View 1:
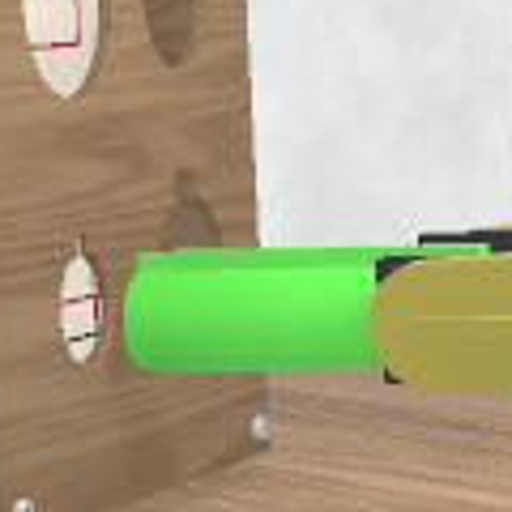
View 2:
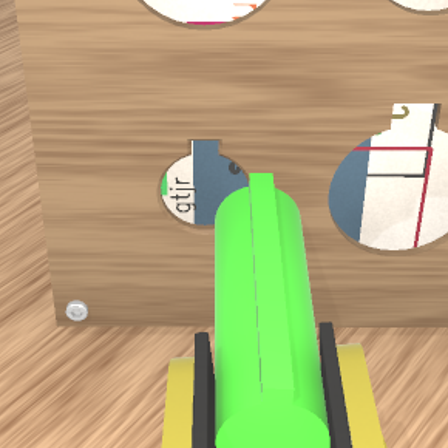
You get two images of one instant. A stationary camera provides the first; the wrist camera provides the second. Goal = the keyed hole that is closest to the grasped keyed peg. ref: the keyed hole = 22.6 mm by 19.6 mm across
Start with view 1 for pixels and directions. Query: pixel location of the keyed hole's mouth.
[88, 308]

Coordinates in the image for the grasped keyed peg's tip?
[146, 320]

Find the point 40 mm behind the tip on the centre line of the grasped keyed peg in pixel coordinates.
[347, 317]

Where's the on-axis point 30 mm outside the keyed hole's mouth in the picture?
[238, 306]

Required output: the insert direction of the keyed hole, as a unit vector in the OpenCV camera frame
[-0.89, -0.04, 0.46]

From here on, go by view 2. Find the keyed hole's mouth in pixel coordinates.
[204, 194]

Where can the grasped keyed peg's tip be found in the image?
[257, 222]

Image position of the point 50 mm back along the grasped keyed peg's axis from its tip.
[268, 377]

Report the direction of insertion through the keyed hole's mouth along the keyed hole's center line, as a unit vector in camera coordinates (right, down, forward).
[0.00, -0.61, 0.79]

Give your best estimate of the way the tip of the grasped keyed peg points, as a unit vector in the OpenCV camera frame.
[0.00, -0.61, 0.79]

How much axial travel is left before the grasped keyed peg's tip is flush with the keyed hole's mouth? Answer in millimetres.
5.9 mm

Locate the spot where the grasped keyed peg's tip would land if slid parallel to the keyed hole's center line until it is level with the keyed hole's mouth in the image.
[256, 208]

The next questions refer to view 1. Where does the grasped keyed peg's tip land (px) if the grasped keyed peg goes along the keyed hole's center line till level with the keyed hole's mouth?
[117, 320]

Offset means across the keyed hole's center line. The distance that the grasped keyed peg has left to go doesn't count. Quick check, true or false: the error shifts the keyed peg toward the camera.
False

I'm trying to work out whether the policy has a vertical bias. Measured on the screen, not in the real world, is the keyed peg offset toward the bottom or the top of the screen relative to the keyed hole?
Bottom

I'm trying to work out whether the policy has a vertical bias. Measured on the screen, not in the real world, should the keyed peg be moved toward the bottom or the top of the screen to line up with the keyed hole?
Top

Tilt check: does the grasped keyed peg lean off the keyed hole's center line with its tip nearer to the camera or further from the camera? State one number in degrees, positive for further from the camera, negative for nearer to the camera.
0
